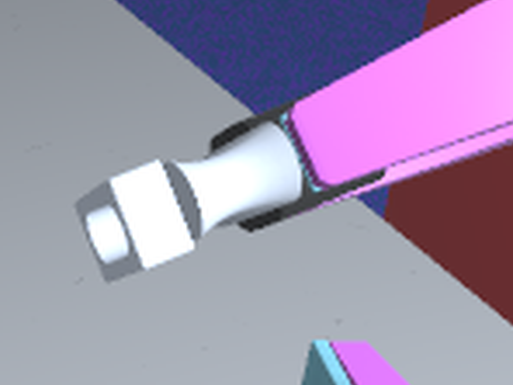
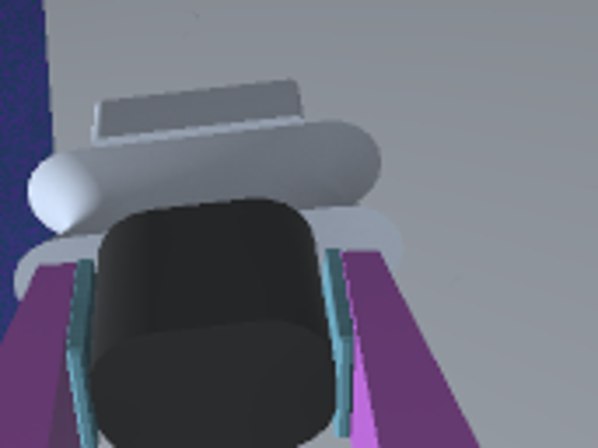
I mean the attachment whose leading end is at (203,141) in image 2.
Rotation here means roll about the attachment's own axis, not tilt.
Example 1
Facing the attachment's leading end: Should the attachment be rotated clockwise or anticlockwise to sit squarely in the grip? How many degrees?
Anticlockwise, 4°

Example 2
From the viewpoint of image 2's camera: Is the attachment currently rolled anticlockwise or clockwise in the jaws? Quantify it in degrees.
Anticlockwise, 4°

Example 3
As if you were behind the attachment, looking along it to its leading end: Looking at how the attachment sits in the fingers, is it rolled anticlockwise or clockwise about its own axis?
Anticlockwise

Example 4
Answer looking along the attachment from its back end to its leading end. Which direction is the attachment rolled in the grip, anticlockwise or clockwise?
Anticlockwise

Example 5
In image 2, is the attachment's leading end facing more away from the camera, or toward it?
Away
